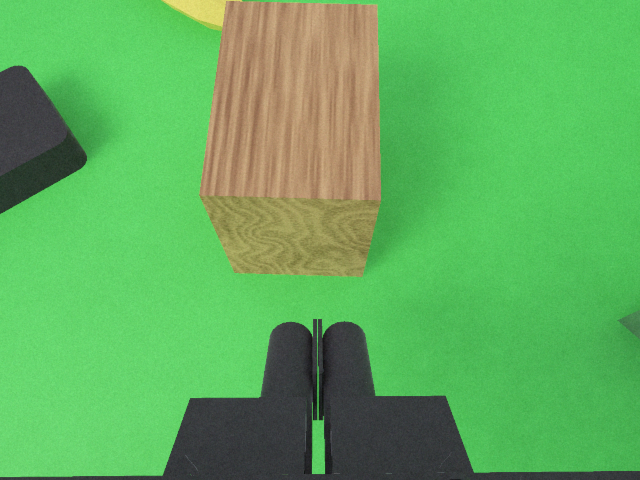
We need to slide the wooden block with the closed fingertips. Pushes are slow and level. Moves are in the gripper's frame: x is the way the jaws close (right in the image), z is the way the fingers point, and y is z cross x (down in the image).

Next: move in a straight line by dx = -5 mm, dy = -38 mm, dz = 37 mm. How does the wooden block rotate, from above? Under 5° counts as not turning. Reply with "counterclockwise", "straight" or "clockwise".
straight

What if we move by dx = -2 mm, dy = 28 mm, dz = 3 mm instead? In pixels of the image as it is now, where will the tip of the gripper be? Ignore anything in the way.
(311, 424)

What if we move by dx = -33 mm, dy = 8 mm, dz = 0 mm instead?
(182, 370)

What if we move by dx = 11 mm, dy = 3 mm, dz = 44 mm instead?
(350, 274)
